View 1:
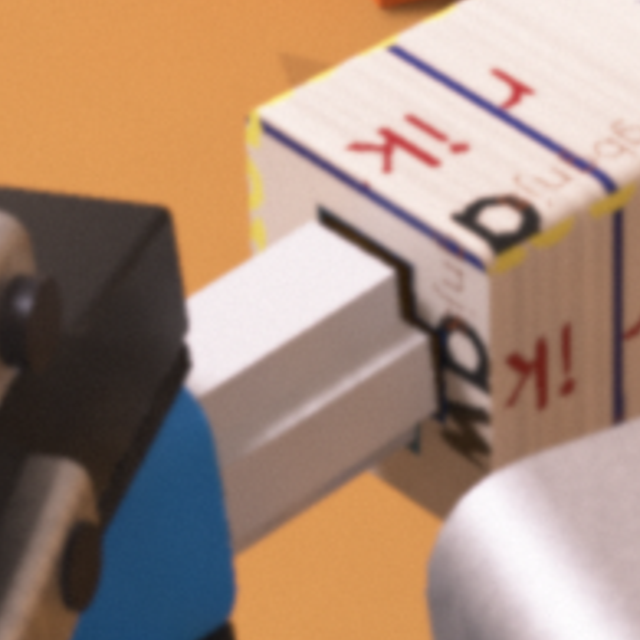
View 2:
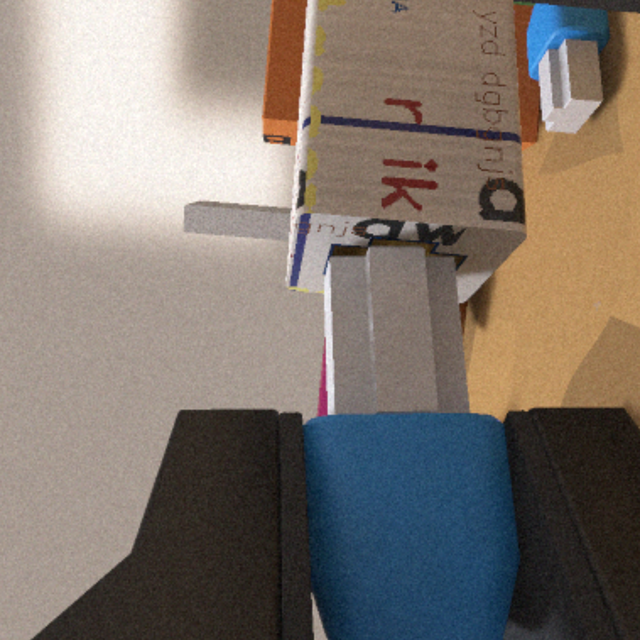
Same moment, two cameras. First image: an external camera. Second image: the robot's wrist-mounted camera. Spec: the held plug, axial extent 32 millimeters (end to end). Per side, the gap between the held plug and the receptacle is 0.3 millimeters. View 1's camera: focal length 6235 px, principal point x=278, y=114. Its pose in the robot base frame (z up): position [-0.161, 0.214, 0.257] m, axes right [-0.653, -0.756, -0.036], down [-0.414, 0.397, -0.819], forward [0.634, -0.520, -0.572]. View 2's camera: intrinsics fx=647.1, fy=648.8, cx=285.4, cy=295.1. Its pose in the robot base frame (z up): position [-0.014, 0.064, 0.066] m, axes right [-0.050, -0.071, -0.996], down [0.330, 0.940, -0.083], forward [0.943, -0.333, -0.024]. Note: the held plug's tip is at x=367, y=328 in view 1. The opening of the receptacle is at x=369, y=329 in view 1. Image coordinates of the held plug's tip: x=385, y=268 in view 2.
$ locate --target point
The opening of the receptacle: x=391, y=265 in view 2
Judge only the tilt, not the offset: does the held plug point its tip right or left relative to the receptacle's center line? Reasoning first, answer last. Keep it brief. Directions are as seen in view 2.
Tip at x=385, y=268
30 mm back along its center line: x=408, y=608
If it were straight, that would be at x=378, y=607
The difference has a component of 29.5 px right
At about 12.38 px/mm, that's 29.5 / 12.38 = 2.4 mm
Its tail end leans asin(2.4 / 30) = 5° that way, so its tip points left
=> Left
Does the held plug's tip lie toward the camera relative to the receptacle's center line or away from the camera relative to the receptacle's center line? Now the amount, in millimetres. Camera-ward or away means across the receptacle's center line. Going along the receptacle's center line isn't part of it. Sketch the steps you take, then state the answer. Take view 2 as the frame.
View 2: tip at x=385, y=268, receptacle at x=391, y=265
View 1: tip at x=367, y=328, receptacle at x=369, y=329
Let g be the gap along the axis, d the offset away from view 2's camera, and s the offset to the right in view 2
s ≈ -0.6 mm
In view 2 it looks 0.3 mm out along the axis: 0.92 g + 0.38 d = 0.3
In view 1 it looks -0.1 mm across the axis (down is positive): -0.55 d + 0.83 s = -0.1
Solving: g = 0.6 mm, d = -0.7 mm
=> Toward, 0.7 mm
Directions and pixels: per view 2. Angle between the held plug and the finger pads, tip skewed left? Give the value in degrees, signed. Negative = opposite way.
0
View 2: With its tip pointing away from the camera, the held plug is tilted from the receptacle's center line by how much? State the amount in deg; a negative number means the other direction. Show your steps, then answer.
Tip at x=385, y=268
30 mm back along its center line: x=408, y=608
If it were straight, that would be at x=378, y=607
The difference has a component of 0.6 px away from the camera
At about 1.33 px/mm, that's 0.6 / 1.33 = 0.5 mm
Its tail end leans asin(0.5 / 30) = 1° that way, so its tip points toward the camera
=> -1
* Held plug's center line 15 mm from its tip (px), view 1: x=155, y=464
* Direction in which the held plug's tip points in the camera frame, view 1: [0.75, -0.46, 0.47]
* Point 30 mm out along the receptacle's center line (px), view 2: x=385, y=599
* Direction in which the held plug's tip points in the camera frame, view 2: [-0.01, -0.94, 0.33]
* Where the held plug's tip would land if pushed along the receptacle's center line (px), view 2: x=385, y=262
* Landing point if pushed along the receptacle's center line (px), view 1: x=375, y=324
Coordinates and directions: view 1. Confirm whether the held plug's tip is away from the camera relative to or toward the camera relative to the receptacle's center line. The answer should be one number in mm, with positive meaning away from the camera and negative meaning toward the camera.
-0.9
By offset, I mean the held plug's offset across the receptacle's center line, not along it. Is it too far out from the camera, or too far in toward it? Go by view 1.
Too far in toward the camera, 0.9 mm.
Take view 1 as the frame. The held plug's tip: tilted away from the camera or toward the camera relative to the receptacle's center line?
Toward
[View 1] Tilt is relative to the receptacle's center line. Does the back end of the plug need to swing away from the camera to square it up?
No
